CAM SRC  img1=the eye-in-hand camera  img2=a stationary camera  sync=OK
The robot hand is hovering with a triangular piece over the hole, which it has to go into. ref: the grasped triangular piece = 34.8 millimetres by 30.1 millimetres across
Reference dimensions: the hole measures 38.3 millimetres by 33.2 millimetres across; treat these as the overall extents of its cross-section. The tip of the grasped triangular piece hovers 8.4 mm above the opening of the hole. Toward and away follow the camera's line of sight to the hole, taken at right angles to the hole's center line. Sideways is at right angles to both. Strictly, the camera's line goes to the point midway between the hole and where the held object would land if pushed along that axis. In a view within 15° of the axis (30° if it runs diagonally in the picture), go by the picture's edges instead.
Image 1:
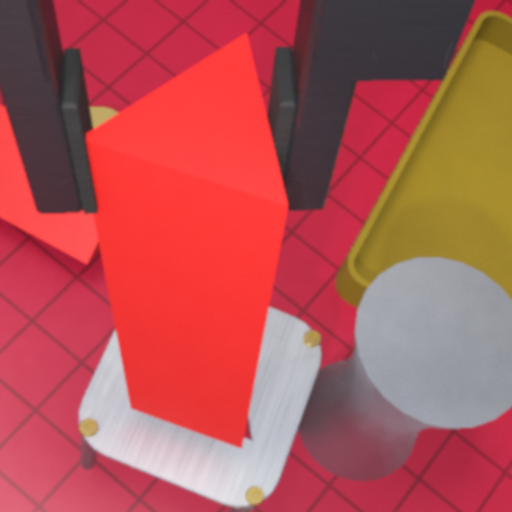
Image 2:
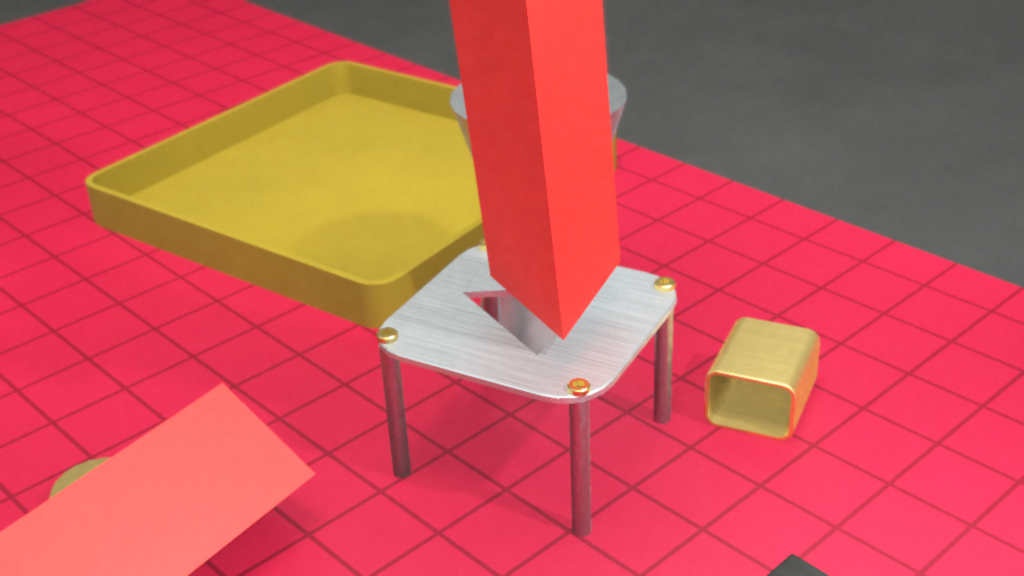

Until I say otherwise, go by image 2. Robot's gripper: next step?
Tilt the triangular piece's top 4° right and 7° away from the camera, pivoting on its tip. Move the triangular piece 6 mm left and 5 mm away from the camera. Then guide it straight in.
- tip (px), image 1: [198, 398]
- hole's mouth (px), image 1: [207, 385]
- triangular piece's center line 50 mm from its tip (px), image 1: [199, 325]
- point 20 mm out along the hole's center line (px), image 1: [217, 363]
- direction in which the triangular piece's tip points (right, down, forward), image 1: [-0.02, 0.38, 0.93]
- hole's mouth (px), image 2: [533, 309]
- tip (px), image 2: [557, 291]
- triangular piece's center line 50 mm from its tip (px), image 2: [539, 124]
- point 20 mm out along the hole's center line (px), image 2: [531, 244]
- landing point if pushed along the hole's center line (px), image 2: [558, 318]
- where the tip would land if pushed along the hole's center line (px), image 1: [194, 406]
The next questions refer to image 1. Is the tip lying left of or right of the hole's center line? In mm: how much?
left, 1 mm
